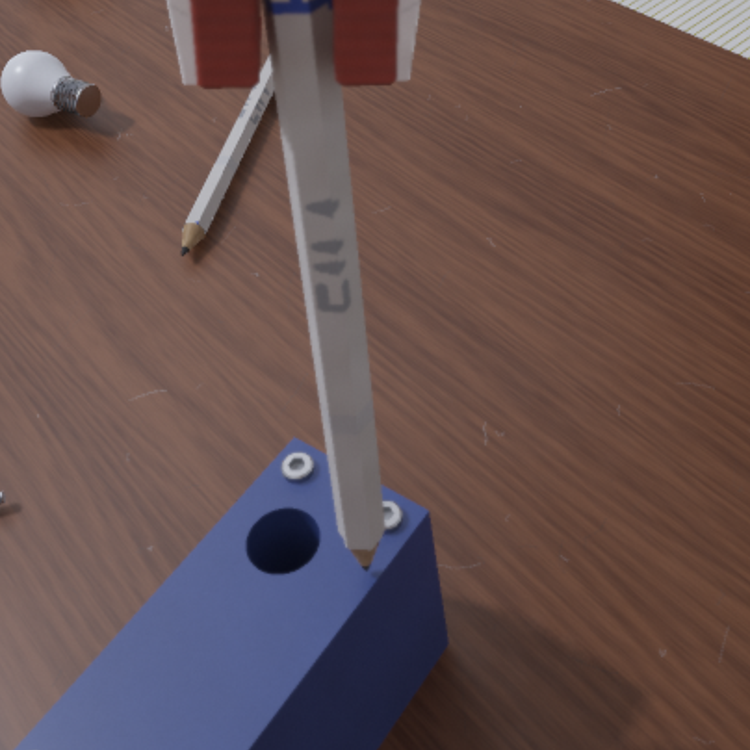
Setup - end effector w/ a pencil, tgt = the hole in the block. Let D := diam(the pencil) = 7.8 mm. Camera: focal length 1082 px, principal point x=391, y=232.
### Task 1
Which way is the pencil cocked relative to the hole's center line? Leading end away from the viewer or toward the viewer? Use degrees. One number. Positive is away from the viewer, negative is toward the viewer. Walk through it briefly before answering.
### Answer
Leading end at x=366, y=569
50 mm back along its center line: x=340, y=359
If it were straight, that would be at x=322, y=377
The difference has a component of 13.6 px away from the viewer
At about 5.43 px/mm, that's 13.6 / 5.43 = 2.5 mm
Its upper end leans asin(2.5 / 50) = 3° that way, so its leading end points toward the viewer
So: -3

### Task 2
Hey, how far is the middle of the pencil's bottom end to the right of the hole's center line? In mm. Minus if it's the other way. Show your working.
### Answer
Leading end at x=366, y=569, hole at x=283, y=540
Gap along the axis ≈ 1.2 mm
Pushed straight in, it lands at x=367, y=572
Its miss has a component of 72.6 px to the right
Scale that way ≈ 5.86 px/mm
Offset = 72.6 / 5.86 = 12.4 mm
So: 12.4

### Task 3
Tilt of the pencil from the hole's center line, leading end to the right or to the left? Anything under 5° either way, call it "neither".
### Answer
neither

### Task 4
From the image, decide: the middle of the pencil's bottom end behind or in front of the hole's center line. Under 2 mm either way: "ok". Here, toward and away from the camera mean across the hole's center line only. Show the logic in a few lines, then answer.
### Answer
Leading end at x=366, y=569, hole at x=283, y=540
Gap along the axis ≈ 1.2 mm
Pushed straight in, it lands at x=367, y=572
Its miss has a component of 56.5 px toward the viewer
Scale that way ≈ 5.07 px/mm
Offset = 56.5 / 5.07 = 11.1 mm
So: in front
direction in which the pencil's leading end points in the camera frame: [0.06, 0.78, 0.62]
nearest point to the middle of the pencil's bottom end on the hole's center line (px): x=281, y=536
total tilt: 5°
